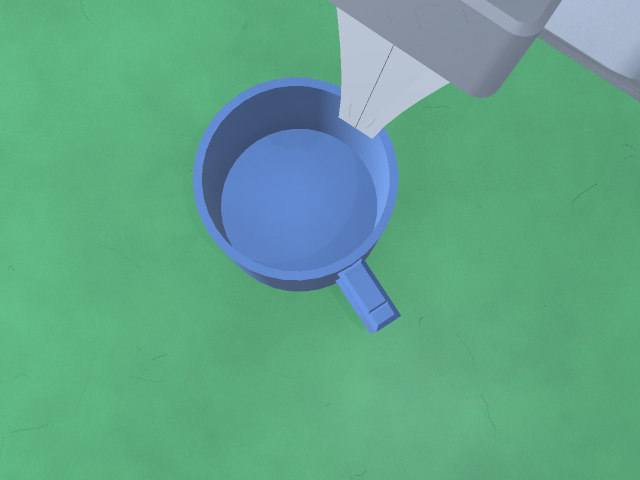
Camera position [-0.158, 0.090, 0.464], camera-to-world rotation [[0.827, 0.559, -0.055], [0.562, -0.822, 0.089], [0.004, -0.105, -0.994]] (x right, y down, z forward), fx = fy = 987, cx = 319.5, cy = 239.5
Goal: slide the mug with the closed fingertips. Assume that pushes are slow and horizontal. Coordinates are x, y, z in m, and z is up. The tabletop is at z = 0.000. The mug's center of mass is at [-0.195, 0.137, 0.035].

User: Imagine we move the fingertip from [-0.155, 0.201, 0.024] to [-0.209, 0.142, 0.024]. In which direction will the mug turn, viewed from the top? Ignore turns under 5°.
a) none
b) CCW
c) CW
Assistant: b
